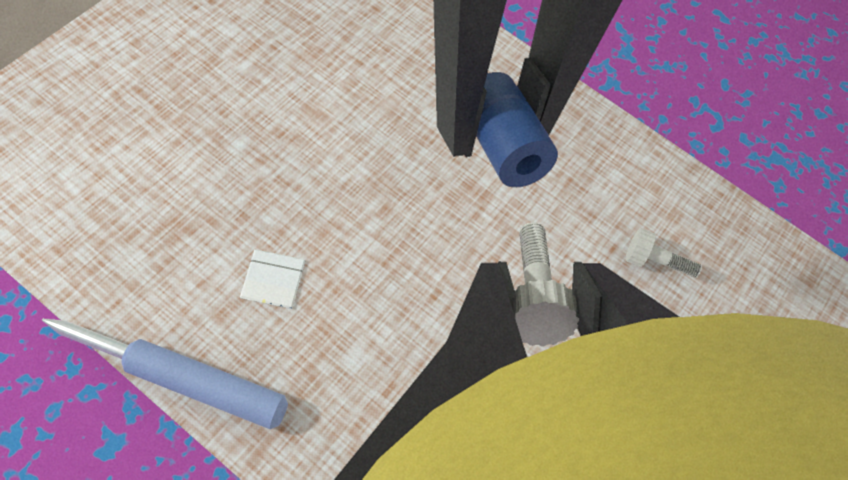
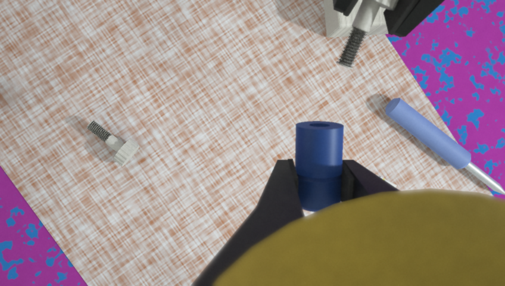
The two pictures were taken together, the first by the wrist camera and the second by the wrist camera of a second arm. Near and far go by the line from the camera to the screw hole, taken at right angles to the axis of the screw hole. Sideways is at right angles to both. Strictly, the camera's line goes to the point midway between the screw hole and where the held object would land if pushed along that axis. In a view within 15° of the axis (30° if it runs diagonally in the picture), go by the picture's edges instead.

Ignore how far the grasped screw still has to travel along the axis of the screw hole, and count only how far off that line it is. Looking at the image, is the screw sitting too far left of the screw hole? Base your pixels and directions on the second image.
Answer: No
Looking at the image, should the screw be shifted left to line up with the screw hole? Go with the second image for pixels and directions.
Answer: Yes
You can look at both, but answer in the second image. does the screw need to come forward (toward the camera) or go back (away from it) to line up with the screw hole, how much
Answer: forward, 2.7 mm
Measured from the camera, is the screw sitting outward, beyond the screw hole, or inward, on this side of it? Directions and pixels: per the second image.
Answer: Outward
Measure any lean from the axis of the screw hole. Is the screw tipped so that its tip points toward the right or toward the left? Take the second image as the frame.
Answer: Its tip points toward the left.
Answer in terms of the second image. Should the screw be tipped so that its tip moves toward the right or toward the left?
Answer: Its tip should move toward the right.
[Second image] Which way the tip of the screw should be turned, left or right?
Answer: It should be turned to the right.
